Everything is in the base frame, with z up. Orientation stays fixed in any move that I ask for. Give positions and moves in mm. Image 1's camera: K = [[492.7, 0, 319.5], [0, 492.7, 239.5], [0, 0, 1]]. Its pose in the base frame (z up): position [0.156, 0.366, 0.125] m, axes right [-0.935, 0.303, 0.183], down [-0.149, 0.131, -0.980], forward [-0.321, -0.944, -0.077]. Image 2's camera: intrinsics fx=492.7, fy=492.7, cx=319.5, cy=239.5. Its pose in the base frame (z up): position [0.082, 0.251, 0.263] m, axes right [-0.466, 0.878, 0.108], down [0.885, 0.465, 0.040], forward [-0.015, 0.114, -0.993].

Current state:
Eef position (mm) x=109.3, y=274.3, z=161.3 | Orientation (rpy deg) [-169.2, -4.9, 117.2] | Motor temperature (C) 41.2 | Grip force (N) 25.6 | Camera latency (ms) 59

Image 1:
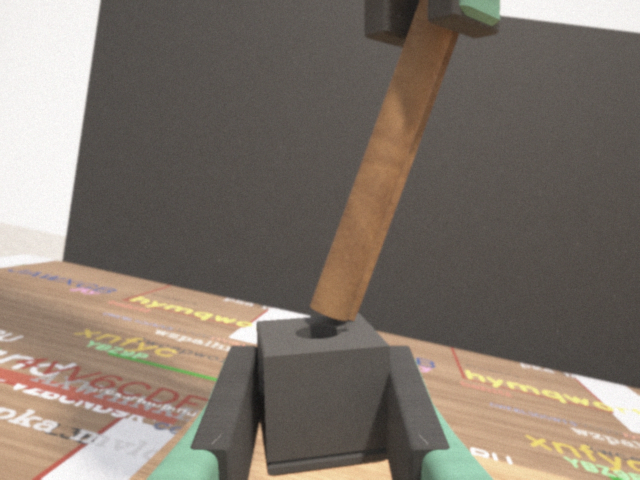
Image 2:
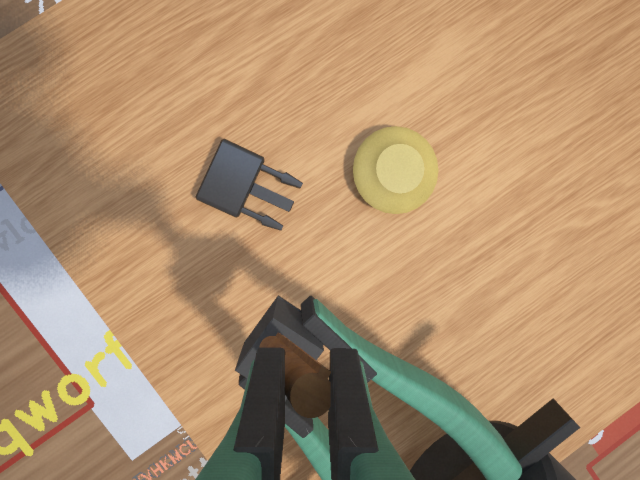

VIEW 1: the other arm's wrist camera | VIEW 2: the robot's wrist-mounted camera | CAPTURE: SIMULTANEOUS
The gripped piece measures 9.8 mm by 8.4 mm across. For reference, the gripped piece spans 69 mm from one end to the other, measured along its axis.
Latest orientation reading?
[-169.2, -4.9, 117.2]

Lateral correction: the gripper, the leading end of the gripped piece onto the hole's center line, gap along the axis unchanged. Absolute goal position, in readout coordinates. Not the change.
x=113.1, y=278.7, z=160.5
